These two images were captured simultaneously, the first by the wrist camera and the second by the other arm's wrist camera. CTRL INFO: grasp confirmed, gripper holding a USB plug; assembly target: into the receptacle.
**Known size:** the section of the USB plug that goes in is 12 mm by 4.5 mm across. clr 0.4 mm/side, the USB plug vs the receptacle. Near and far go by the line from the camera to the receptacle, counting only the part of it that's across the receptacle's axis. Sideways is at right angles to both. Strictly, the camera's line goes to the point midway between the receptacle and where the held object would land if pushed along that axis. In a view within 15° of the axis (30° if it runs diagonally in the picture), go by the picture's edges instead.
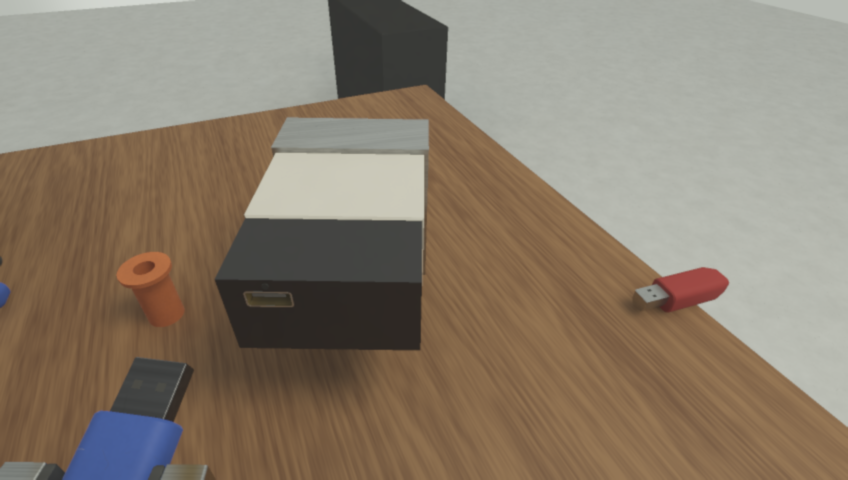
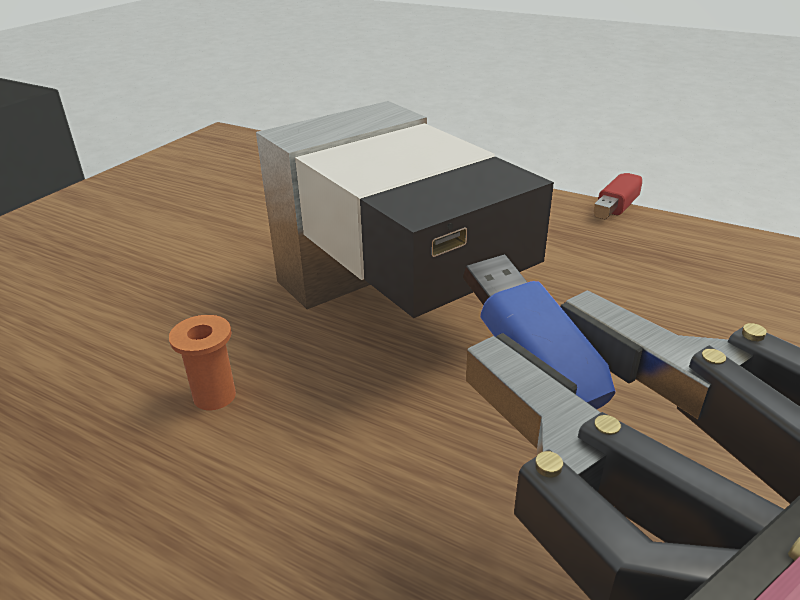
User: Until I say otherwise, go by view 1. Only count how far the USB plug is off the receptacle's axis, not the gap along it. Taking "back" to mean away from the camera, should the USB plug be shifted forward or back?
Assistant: back
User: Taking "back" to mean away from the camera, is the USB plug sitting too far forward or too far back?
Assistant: too far forward
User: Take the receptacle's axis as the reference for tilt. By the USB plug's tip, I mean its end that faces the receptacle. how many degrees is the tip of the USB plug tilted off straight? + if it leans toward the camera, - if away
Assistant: +19°
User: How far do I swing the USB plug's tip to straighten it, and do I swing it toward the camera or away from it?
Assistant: 19°, away from the camera
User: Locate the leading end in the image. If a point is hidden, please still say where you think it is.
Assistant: (165, 362)
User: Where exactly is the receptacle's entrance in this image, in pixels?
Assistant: (269, 299)
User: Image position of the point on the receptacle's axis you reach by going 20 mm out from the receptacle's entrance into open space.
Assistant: (248, 357)
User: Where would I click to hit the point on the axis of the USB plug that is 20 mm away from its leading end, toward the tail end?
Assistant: (122, 461)
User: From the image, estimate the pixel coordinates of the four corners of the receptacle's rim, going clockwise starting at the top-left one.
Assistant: (244, 292), (289, 293), (292, 306), (248, 305)
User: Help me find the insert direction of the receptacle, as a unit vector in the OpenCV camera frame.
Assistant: [0.01, -0.63, 0.78]
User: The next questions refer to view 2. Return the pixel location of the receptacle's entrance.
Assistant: (449, 242)
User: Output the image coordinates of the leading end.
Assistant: (483, 265)
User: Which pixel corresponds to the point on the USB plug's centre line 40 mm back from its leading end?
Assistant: (579, 388)
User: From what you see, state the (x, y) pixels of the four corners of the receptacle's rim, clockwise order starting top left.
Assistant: (433, 240), (466, 228), (465, 243), (432, 256)
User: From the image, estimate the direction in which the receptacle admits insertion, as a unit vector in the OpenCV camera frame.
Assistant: [-0.58, -0.45, 0.68]
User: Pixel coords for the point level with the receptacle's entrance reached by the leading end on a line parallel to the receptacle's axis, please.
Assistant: (414, 222)
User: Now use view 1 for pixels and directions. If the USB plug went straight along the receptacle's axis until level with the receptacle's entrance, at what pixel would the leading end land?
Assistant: (212, 271)
